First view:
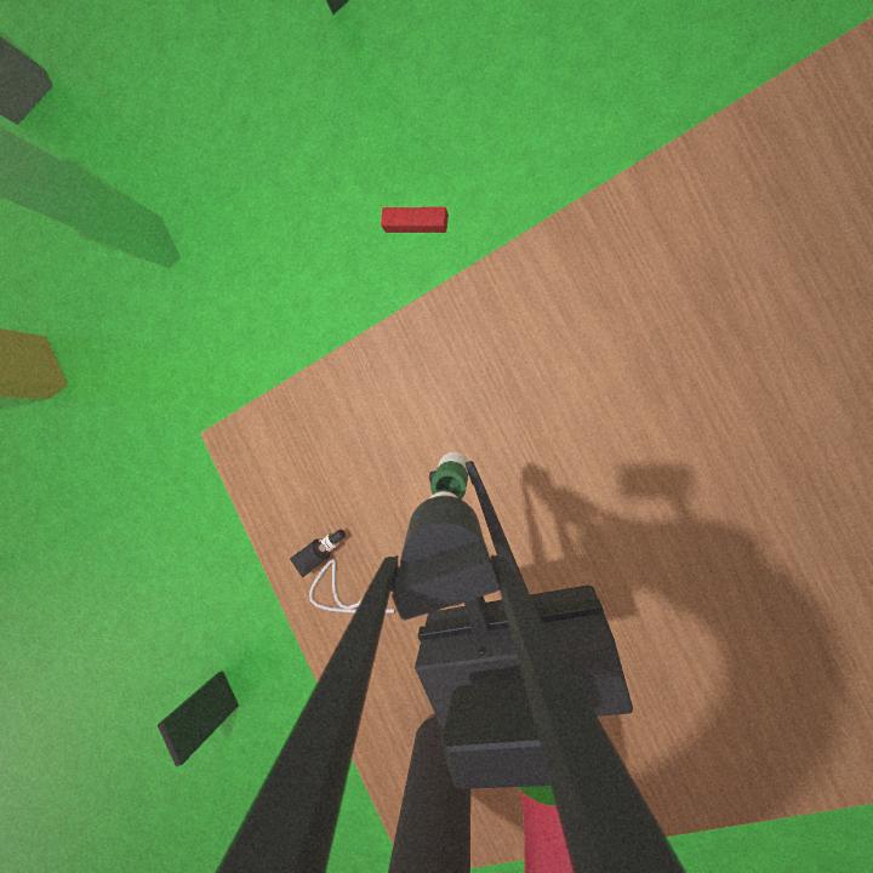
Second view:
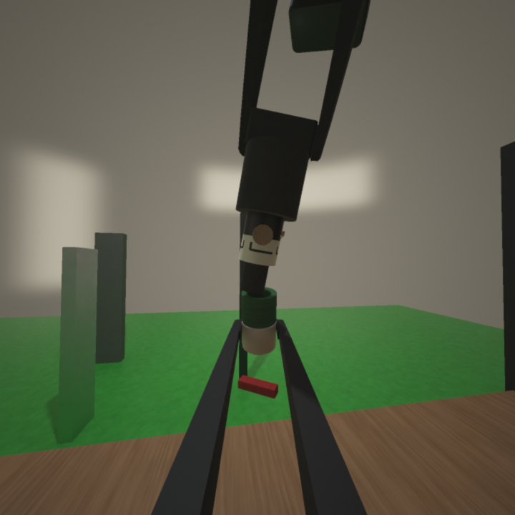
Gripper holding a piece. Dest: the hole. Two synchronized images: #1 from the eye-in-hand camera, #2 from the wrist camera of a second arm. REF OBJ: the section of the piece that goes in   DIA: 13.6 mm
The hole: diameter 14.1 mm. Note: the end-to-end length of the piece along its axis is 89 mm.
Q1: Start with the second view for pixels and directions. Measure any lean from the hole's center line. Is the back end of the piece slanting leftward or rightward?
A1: It slants rightward.
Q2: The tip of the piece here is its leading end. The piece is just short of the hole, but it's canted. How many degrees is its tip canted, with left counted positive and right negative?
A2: +11°
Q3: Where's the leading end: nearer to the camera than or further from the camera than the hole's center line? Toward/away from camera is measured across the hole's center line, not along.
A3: nearer
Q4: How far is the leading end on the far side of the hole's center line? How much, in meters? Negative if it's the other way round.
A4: -0.005
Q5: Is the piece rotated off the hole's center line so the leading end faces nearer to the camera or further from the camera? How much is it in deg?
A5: 5° nearer
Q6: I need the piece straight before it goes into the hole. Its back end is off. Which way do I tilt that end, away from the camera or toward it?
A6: Toward the camera.
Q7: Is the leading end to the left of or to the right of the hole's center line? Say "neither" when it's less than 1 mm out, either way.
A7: left
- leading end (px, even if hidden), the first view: (443,500)
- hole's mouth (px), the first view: (448,487)
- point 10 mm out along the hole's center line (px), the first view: (445,495)
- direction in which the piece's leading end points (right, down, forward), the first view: [0.01, -0.15, 0.99]
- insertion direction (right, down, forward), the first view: [0.15, -0.30, 0.94]
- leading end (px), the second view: (251,289)
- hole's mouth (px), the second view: (259,292)
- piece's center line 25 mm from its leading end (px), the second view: (260,245)
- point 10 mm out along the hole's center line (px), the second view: (259,276)
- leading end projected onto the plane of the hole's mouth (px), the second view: (251,296)
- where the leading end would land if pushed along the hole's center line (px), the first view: (444,497)
